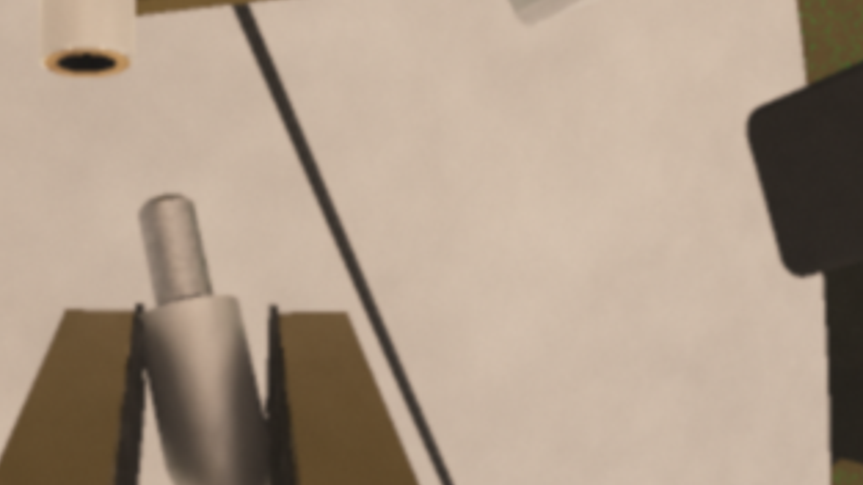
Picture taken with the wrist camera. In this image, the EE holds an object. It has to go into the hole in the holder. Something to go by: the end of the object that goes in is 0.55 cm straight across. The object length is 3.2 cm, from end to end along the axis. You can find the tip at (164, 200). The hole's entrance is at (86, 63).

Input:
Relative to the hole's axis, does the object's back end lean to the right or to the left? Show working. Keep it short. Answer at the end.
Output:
Tip at (164, 200)
20 mm back along its center line: (206, 403)
If it were straight, that would be at (170, 408)
The difference has a component of 35.8 px to the right
At about 10.99 px/mm, that's 35.8 / 10.99 = 3.3 mm
Its back end leans asin(3.3 / 20) = 9° that way, so its tip points to the left
So: Right

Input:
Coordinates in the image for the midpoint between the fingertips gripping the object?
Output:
(205, 357)

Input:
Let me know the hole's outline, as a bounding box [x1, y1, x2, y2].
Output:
[55, 52, 117, 73]

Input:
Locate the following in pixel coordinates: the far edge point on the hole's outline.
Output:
(87, 73)

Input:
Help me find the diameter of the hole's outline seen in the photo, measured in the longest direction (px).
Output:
62 px

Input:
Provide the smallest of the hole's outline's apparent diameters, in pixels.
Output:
21 px

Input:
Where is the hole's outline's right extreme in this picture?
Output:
(117, 62)

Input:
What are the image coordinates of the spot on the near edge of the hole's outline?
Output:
(85, 52)

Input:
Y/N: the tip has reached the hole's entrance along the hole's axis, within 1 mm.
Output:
No

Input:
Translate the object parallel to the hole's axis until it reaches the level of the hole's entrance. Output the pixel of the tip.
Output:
(160, 56)
